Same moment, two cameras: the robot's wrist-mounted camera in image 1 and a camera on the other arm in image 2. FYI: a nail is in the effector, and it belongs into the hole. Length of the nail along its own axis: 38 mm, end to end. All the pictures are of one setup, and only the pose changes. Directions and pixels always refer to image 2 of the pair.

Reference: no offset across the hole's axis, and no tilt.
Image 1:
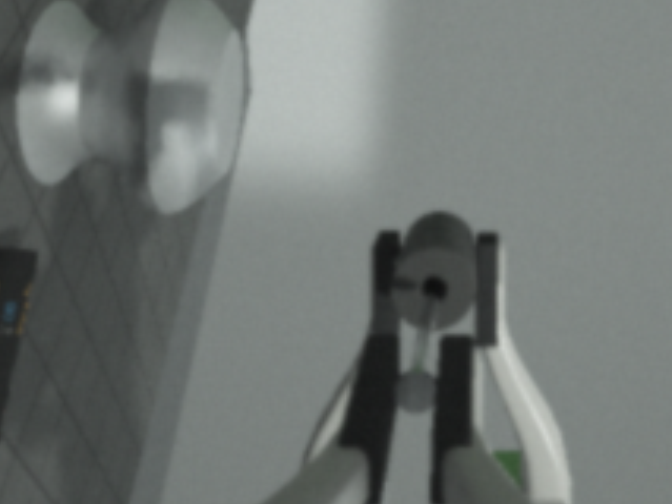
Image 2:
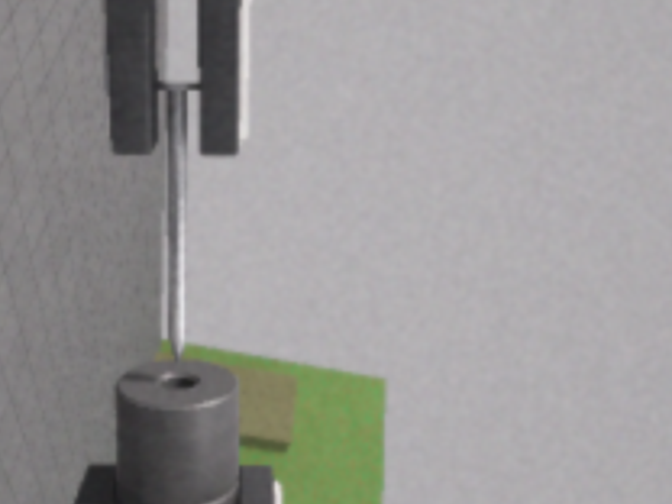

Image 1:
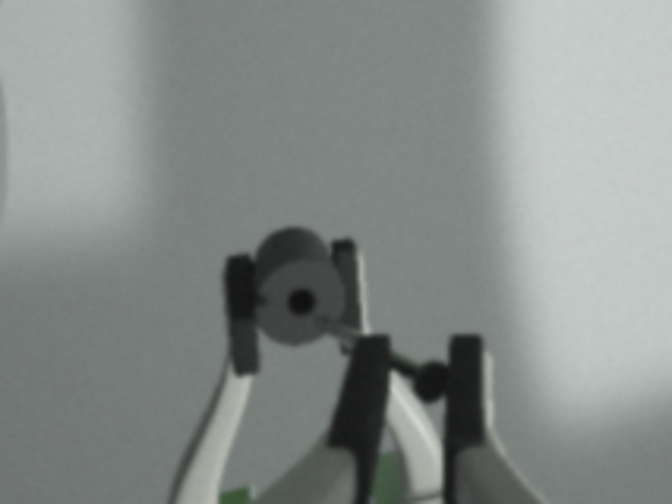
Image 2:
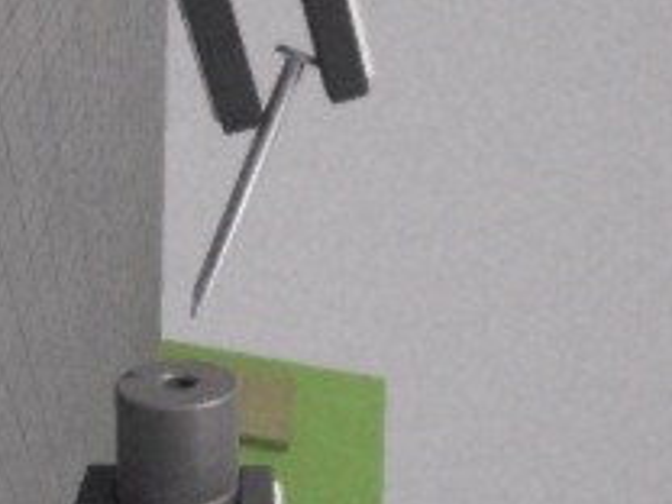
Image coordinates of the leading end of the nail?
[191, 319]
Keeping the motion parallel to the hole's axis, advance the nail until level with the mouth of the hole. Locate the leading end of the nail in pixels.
[191, 381]

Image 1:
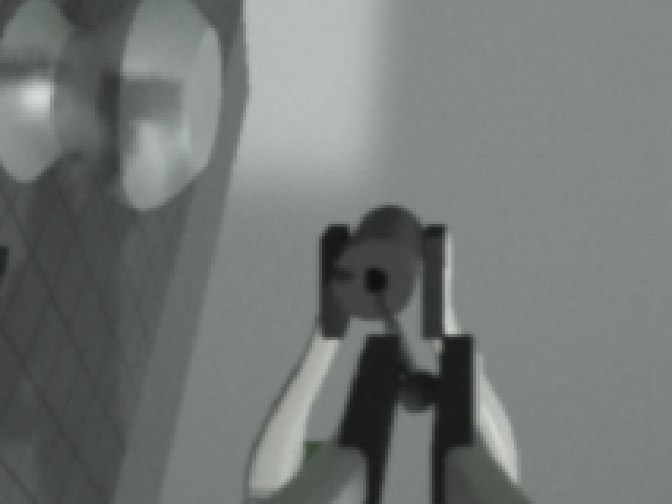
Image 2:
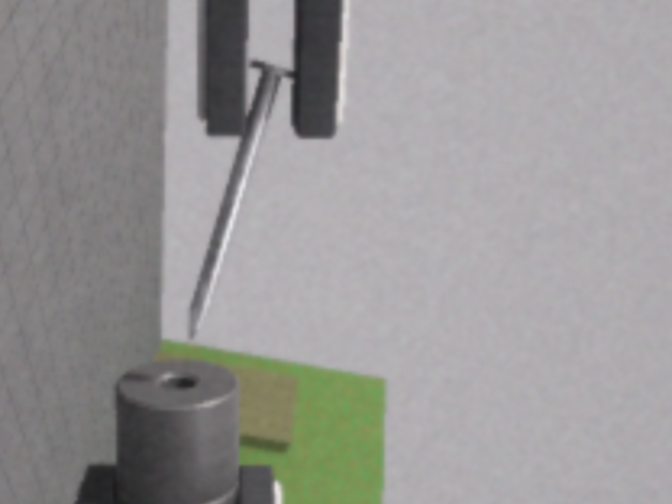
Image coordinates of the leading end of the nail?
[190, 339]
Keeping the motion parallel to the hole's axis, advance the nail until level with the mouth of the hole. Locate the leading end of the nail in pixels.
[190, 382]

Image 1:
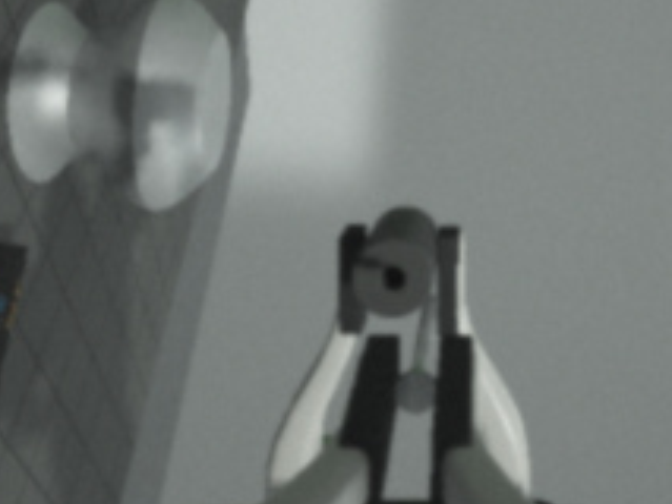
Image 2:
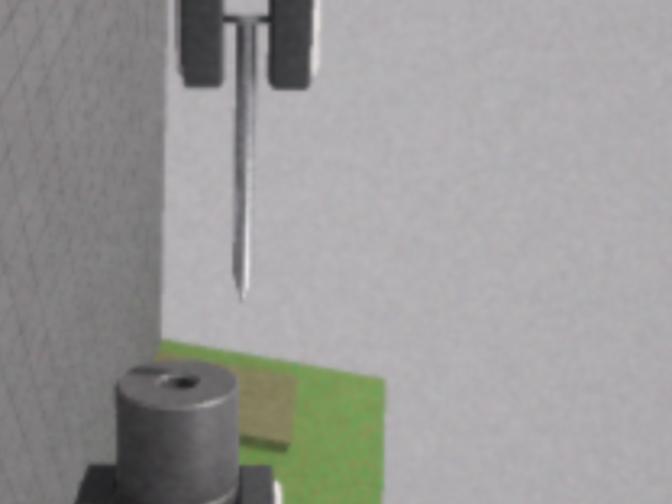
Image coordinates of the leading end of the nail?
[242, 303]
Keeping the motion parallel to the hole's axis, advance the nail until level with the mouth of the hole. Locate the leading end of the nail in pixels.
[241, 379]

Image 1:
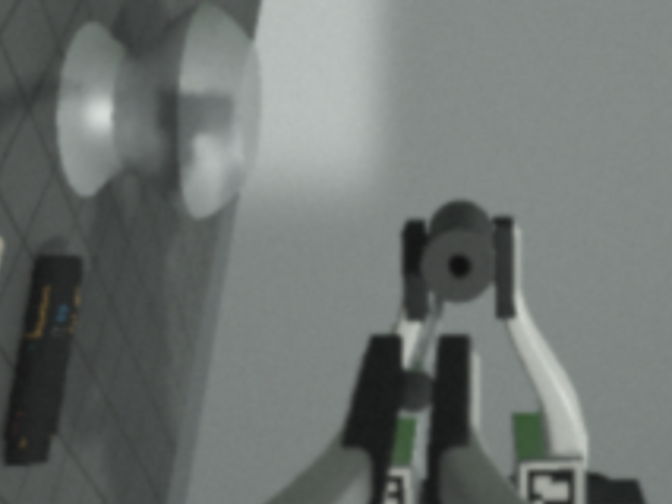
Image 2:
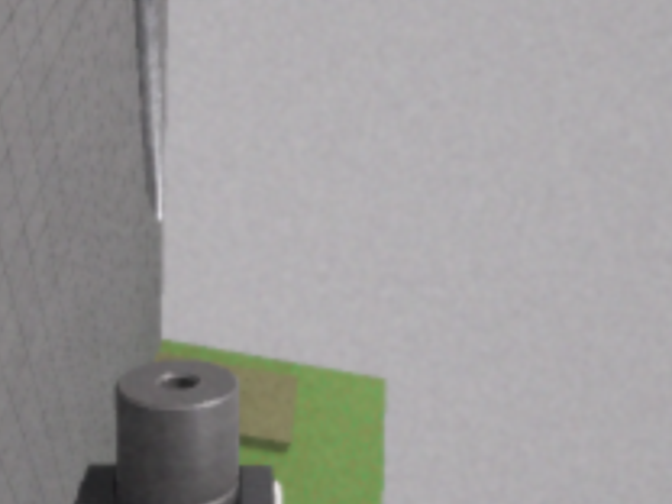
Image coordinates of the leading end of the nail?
[158, 221]
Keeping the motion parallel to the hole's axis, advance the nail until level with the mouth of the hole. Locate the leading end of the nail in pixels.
[159, 376]

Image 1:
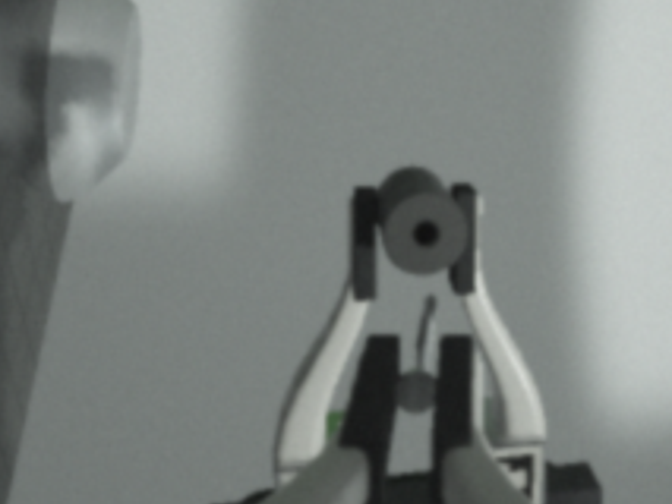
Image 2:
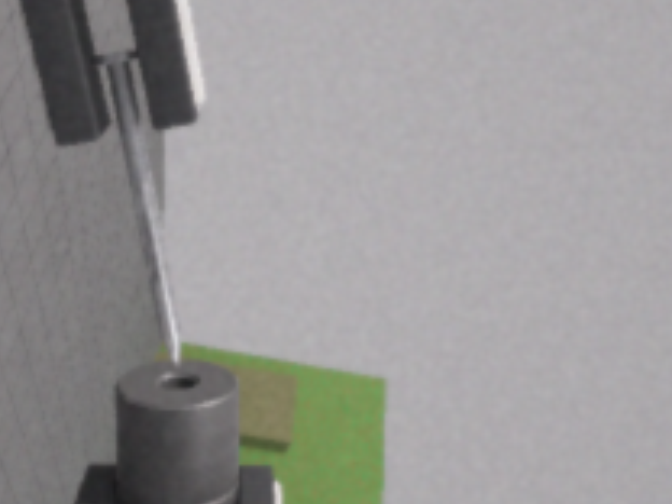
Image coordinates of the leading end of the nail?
[177, 366]
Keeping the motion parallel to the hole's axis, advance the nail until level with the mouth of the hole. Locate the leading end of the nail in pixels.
[177, 412]
